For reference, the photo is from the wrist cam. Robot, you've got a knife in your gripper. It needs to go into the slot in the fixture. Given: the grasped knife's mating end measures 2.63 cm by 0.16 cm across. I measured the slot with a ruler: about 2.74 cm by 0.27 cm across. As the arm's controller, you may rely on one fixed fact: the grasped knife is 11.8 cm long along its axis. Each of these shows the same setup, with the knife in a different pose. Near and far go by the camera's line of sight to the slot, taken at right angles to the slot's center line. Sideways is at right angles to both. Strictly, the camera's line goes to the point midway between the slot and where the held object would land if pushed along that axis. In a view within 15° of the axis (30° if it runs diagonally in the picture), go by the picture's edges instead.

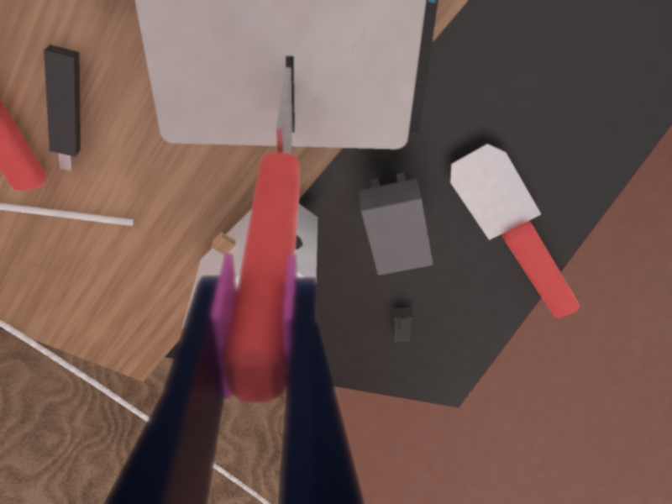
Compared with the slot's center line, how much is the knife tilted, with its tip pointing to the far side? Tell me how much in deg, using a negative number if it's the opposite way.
0

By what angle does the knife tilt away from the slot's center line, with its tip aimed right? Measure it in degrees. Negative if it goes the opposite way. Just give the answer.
0

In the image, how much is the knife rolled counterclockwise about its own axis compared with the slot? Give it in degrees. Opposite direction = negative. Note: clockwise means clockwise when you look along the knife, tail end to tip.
0
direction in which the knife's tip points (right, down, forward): [-0.01, -0.64, 0.77]

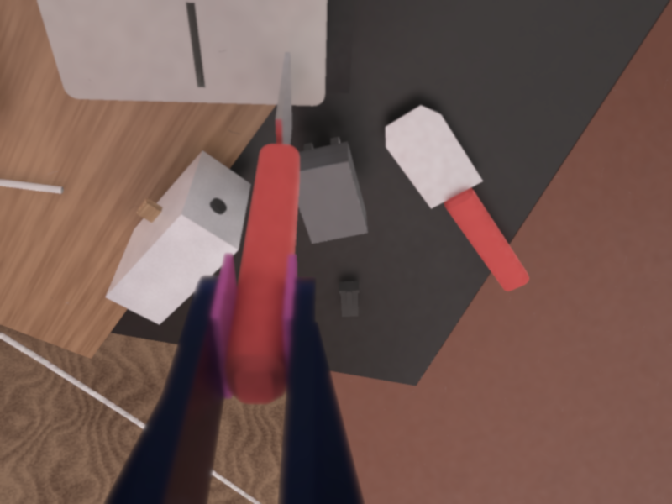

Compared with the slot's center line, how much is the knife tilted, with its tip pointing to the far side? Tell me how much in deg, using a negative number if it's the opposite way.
-2

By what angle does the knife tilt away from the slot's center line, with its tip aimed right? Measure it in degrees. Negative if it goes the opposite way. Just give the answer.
-1

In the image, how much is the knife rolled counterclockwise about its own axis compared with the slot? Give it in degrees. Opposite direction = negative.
0
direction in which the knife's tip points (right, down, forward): [-0.01, -0.69, 0.73]
